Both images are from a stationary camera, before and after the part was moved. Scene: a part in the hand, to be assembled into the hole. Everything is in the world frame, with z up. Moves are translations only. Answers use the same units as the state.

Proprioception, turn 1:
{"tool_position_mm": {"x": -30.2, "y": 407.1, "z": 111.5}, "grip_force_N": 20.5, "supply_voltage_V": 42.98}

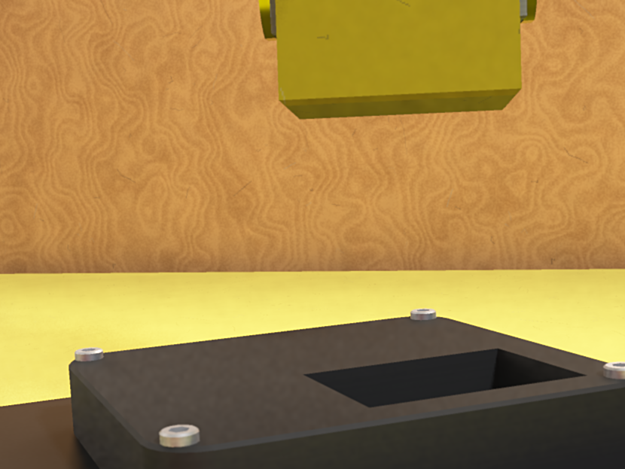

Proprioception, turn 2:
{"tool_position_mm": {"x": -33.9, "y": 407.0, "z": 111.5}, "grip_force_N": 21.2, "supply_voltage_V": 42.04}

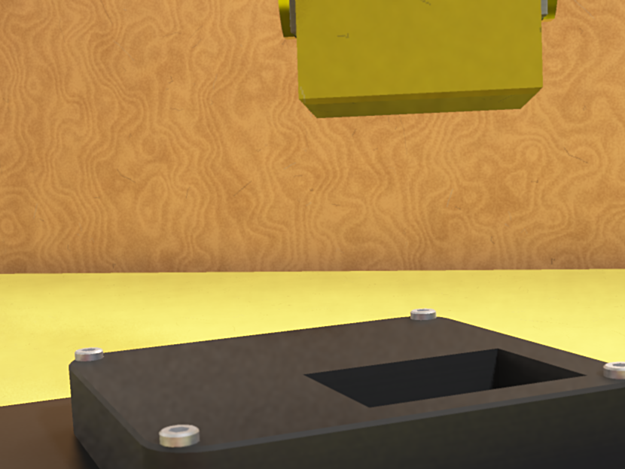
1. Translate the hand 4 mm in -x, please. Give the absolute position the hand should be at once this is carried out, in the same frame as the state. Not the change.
{"x": -37.9, "y": 407.0, "z": 111.5}
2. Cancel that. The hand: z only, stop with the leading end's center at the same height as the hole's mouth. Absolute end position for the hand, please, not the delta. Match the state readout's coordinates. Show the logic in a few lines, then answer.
Now at {"x": -33.9, "y": 407.0, "z": 111.5}
Move by {"x": 0.0, "y": 0.0, "z": -51.7}
x: -33.9 + 0.0 = -33.9
y: 407.0 + 0.0 = 407.0
z: 111.5 - 51.7 = 59.8
Answer: {"x": -33.9, "y": 407.0, "z": 59.8}
